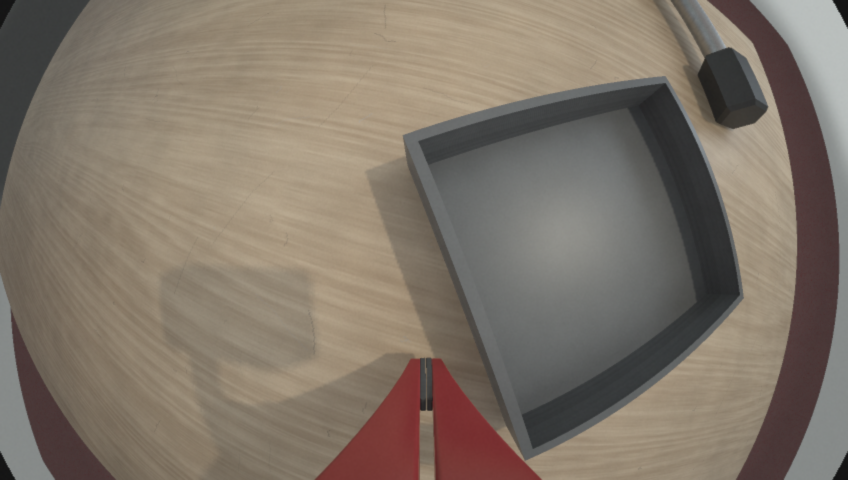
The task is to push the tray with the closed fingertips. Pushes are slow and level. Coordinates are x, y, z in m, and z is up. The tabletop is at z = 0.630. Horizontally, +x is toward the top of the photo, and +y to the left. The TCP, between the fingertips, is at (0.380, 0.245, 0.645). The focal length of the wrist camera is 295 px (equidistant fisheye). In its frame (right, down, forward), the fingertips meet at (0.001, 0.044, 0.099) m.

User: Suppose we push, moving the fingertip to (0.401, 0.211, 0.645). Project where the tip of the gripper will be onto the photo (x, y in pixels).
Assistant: (520, 302)

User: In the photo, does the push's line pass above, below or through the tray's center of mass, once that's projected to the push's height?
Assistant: Through it

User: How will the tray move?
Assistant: It slides along with almost no turn.
